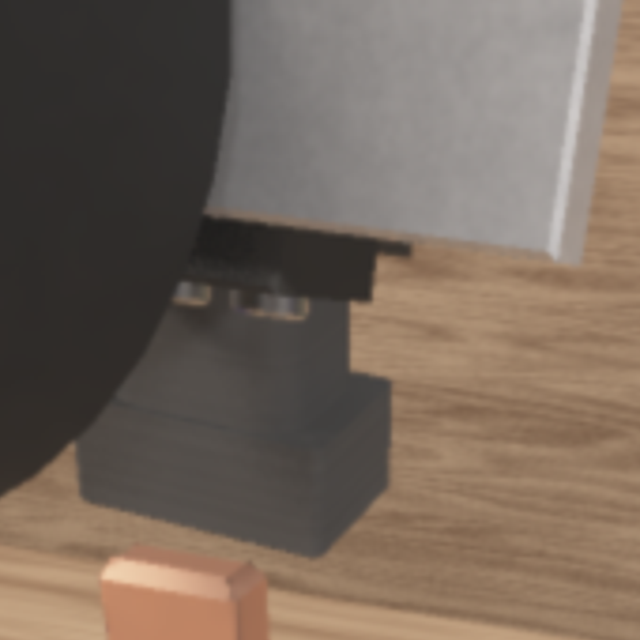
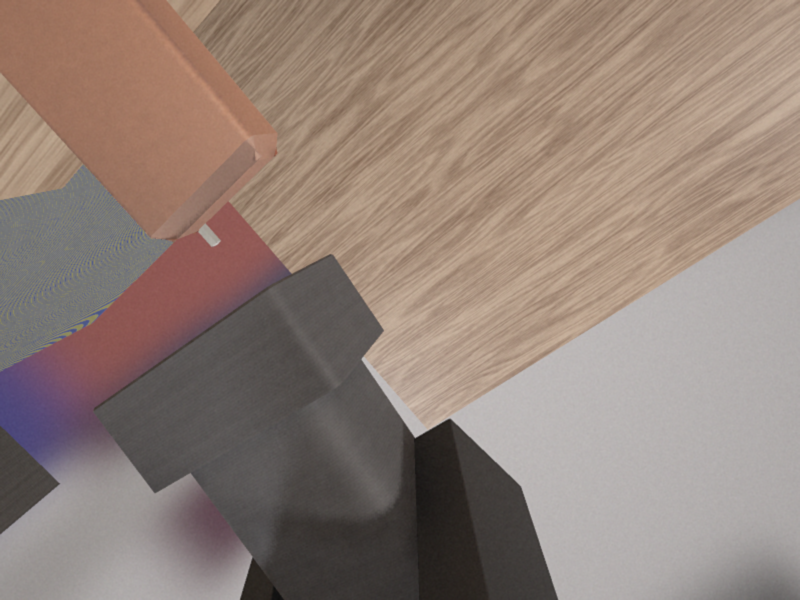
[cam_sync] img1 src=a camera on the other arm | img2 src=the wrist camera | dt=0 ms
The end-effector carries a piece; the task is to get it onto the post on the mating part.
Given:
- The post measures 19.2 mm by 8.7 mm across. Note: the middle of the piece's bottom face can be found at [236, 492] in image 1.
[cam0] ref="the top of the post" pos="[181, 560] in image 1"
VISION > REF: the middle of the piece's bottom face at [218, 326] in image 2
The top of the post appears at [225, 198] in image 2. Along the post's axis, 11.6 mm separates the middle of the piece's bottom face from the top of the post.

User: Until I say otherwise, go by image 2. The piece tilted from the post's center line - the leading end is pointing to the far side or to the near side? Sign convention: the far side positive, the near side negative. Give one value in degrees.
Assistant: 1
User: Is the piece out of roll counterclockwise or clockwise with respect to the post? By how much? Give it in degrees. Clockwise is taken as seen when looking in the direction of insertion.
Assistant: 0 degrees
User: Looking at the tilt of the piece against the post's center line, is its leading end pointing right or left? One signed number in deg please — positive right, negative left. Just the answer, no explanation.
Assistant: 7
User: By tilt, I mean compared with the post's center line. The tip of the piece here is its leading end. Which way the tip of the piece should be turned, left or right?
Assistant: It should be turned to the left.
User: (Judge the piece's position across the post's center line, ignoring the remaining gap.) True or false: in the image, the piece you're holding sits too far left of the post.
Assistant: True
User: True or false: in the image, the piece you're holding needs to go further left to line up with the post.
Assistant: False
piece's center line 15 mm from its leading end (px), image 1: [231, 365]
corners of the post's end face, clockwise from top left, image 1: [108, 559], [134, 541], [253, 561], [229, 580]
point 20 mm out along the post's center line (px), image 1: [165, 396]
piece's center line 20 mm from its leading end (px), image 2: [307, 452]
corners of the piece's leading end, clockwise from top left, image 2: [86, 413], [269, 284], [334, 251], [184, 354]
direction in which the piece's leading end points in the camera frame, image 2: [-0.55, -0.83, -0.10]
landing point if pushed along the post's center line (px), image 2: [154, 257]
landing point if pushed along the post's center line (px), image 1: [243, 587]
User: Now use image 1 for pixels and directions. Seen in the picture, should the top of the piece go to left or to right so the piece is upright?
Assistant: left
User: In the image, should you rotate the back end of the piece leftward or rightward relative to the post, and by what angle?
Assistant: Leftward, 2°
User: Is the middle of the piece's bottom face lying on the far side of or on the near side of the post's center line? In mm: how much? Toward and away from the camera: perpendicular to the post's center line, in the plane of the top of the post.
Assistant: 9 mm to the near side
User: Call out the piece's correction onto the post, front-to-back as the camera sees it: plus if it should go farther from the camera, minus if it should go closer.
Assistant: +9 mm
